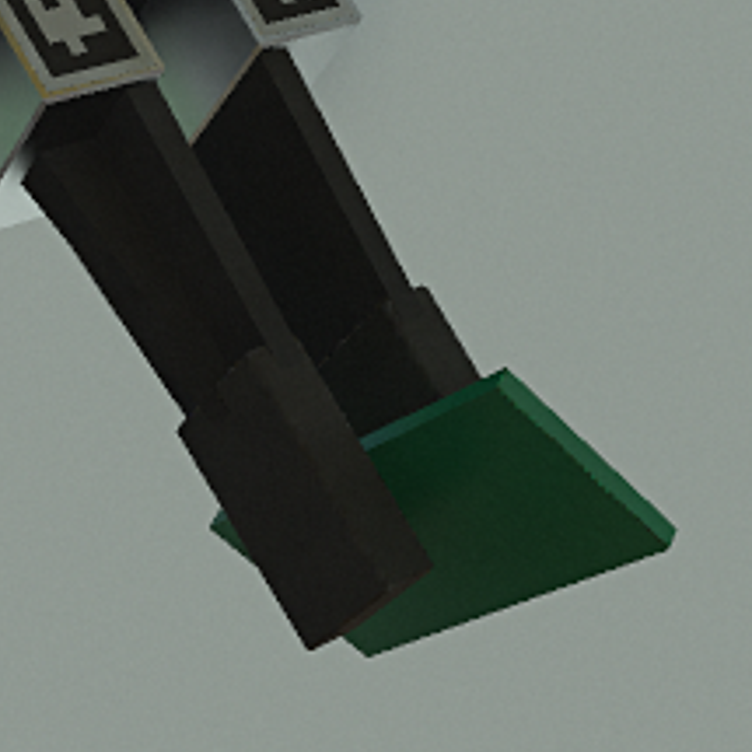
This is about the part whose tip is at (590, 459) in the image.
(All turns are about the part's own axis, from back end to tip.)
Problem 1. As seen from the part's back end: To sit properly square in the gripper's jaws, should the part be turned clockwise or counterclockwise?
Counterclockwise
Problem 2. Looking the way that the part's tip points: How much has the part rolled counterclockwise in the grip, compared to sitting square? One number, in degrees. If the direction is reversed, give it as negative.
-30
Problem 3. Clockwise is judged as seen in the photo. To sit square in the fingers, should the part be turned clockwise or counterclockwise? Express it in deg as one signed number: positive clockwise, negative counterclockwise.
+30
